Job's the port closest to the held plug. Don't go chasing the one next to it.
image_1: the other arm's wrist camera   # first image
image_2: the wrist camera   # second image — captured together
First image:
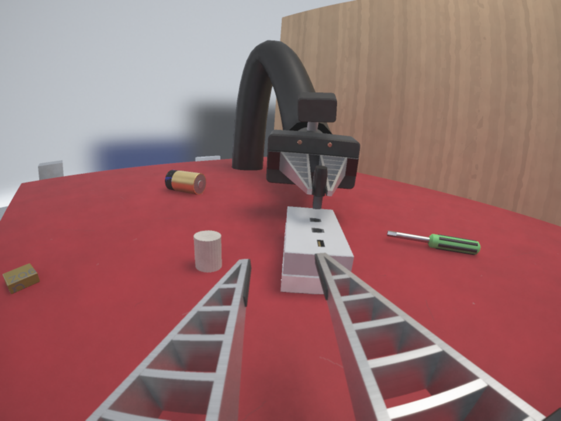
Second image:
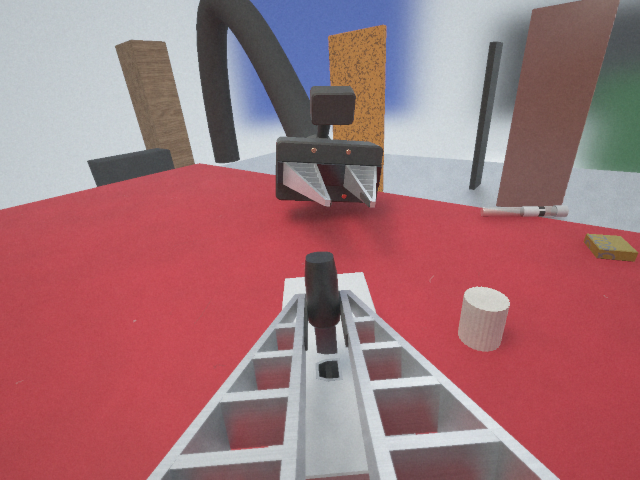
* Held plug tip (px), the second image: (326, 347)
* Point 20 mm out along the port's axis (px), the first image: (317, 197)
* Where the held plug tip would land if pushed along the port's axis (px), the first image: (315, 220)
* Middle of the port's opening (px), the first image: (315, 220)
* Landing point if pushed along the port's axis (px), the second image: (328, 369)
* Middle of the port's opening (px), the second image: (328, 369)
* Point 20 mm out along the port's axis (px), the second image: (325, 329)
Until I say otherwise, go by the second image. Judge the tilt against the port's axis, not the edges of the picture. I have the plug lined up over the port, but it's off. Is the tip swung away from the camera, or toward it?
Toward the camera.
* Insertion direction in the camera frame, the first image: [-0.07, 0.95, 0.29]
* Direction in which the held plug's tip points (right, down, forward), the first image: [-0.06, 0.91, 0.42]
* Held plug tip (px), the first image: (316, 207)
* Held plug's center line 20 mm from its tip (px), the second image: (322, 299)
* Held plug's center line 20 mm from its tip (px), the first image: (319, 185)
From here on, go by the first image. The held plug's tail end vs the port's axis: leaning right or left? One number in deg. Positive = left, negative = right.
-1
